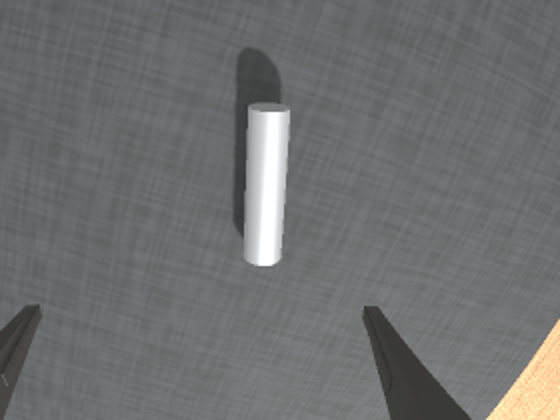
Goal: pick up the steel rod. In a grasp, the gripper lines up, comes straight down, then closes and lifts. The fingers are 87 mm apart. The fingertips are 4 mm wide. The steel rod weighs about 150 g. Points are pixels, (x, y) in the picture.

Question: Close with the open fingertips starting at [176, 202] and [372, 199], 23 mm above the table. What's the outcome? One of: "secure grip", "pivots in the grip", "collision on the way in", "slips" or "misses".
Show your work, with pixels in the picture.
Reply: Way in: clear.
Between the pads: nothing. They close 4 mm short of it.
Answer: misses
